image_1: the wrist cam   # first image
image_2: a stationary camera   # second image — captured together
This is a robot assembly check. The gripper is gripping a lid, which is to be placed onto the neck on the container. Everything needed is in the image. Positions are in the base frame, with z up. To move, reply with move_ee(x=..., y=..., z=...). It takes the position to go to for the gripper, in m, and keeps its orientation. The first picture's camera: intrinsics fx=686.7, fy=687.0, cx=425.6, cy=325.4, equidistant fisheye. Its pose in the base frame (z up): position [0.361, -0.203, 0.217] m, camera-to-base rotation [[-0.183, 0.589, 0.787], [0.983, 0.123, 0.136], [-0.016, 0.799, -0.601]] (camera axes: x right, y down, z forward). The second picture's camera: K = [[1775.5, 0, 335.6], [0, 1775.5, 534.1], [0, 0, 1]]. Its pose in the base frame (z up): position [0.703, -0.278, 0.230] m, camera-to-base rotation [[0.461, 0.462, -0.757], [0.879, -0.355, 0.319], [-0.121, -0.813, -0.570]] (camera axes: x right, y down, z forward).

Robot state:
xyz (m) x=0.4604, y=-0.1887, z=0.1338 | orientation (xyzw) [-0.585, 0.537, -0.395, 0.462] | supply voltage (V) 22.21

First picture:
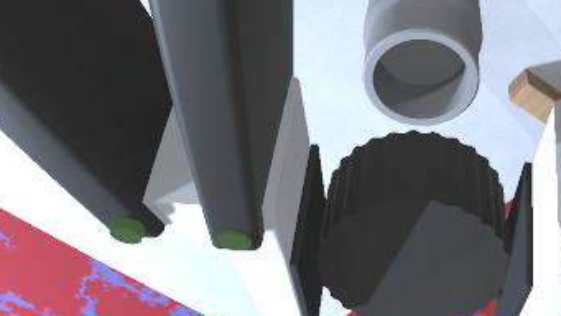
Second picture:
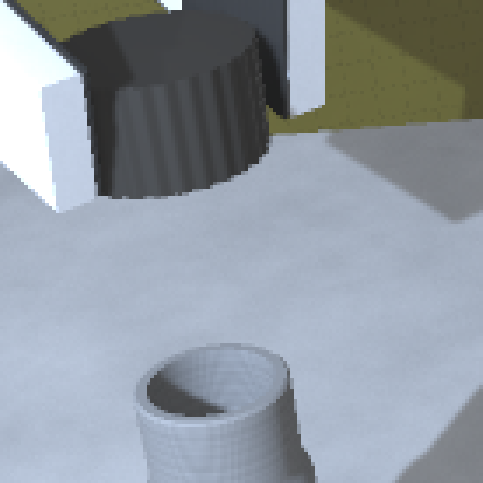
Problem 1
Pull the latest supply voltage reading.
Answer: 22.21 V

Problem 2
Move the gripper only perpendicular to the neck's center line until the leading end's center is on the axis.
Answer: move_ee(x=0.4604, y=-0.1886, z=0.1338)

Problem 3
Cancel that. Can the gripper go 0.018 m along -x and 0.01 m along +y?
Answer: move_ee(x=0.4424, y=-0.1787, z=0.1338)
